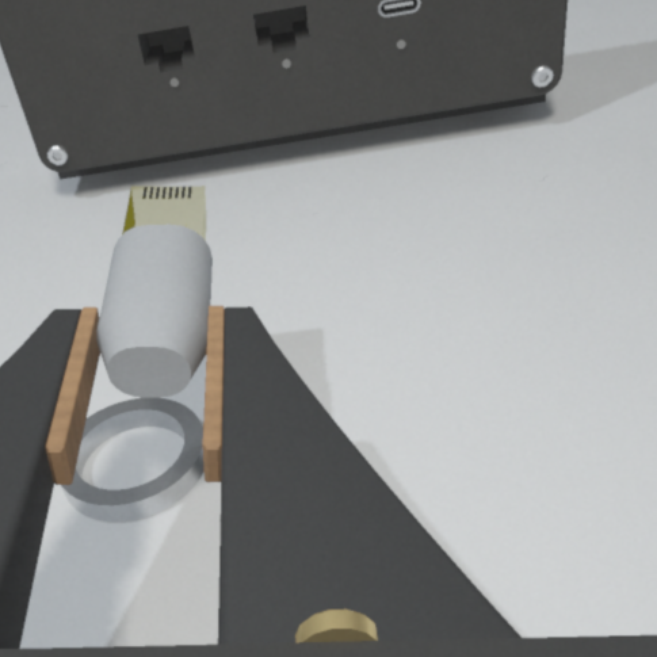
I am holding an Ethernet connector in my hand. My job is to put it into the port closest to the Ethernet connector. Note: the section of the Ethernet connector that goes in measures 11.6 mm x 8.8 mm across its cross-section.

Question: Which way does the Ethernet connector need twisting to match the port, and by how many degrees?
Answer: Counterclockwise, 9°
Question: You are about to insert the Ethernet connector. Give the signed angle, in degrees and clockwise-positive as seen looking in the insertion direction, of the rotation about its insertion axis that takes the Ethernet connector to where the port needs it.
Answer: -9°
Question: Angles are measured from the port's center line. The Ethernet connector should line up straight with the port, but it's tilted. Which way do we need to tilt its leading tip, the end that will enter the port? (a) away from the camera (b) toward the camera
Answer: a
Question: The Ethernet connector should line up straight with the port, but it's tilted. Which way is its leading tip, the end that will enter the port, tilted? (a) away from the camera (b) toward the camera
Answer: b
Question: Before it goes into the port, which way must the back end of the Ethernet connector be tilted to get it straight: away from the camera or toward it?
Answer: The back end must be tilted 4° toward the camera.
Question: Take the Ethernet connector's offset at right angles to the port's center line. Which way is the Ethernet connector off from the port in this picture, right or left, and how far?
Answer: Right, 5.8 mm
